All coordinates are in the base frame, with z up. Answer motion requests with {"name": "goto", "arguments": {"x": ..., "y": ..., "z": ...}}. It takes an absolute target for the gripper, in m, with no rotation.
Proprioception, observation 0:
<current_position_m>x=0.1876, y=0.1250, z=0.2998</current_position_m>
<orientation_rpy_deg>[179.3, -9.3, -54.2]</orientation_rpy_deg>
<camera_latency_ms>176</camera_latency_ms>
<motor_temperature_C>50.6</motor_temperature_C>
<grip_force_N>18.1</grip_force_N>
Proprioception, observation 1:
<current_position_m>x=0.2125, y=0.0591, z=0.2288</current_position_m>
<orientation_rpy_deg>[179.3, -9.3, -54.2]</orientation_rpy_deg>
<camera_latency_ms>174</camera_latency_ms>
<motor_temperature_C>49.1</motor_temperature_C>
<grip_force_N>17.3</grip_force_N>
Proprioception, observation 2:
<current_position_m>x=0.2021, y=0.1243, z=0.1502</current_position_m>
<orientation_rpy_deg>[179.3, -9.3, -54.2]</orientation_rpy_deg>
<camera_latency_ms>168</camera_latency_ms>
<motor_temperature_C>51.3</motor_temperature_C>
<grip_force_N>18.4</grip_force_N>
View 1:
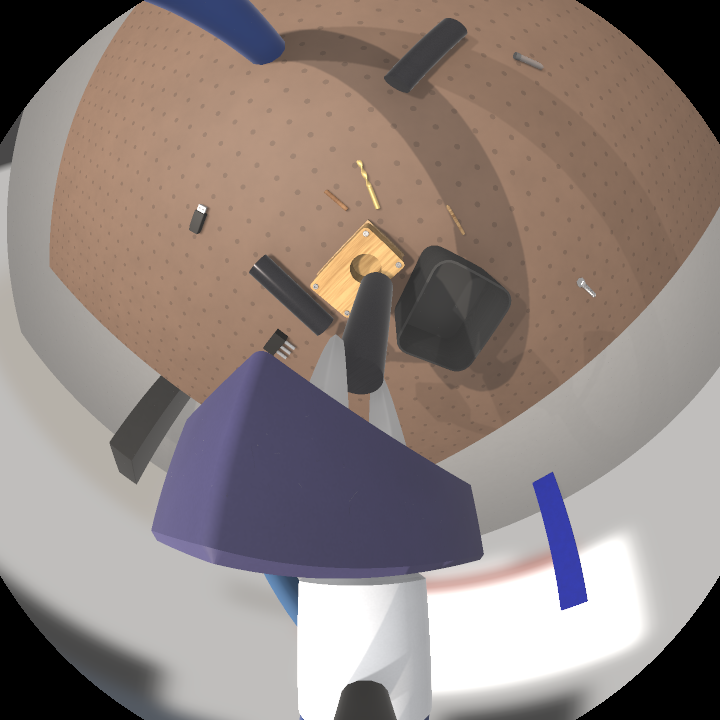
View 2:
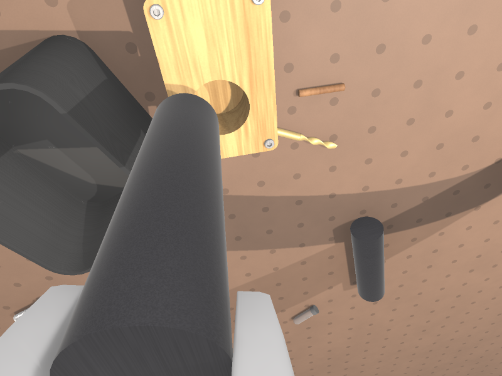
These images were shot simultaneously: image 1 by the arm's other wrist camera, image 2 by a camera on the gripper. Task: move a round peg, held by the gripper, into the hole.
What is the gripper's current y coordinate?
0.1243 m
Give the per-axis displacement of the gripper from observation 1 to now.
x=-0.0104, y=0.0652, z=-0.0786
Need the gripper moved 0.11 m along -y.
{"name": "goto", "arguments": {"x": 0.2021, "y": 0.0143, "z": 0.1502}}
